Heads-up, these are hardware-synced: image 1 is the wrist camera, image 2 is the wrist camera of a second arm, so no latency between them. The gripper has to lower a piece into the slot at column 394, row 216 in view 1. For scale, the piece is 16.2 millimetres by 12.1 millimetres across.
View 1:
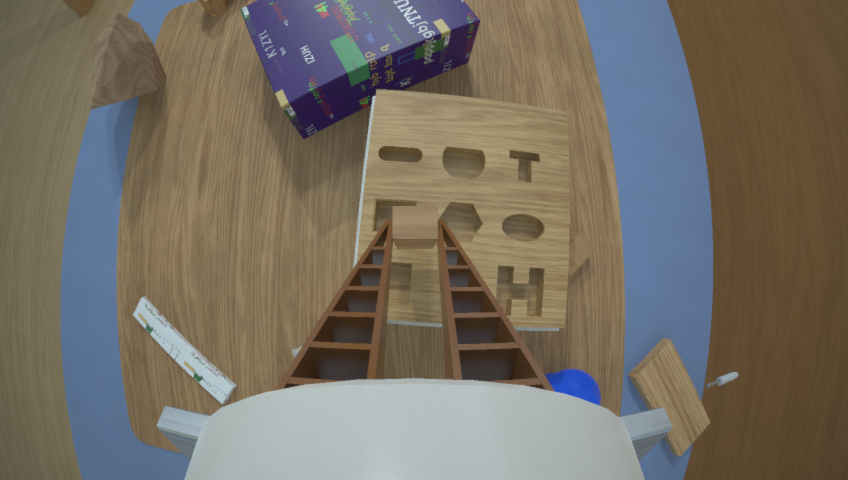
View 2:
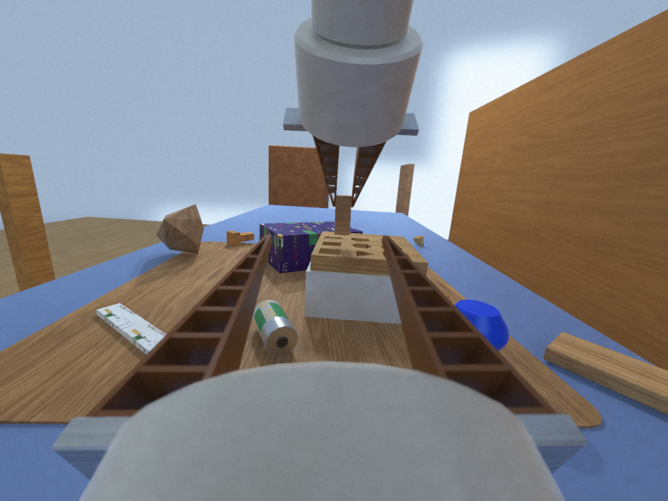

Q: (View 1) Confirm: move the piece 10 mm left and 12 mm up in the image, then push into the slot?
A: Not yet. Roll the piece 4° clockwise, as seen from its tail end. Then make that move, and guide it straight in.
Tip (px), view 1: (415, 236)
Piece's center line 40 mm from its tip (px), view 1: (415, 222)
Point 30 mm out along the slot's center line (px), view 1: (392, 204)
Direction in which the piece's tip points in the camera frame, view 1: [-0.03, 0.11, 0.99]
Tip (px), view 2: (341, 233)
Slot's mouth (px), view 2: (331, 243)
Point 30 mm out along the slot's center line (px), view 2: (333, 217)
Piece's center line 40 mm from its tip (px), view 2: (343, 196)
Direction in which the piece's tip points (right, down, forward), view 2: [-0.03, 0.97, 0.25]
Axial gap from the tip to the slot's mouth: 14 mm
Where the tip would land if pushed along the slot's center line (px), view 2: (341, 246)
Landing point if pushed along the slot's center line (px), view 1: (414, 239)
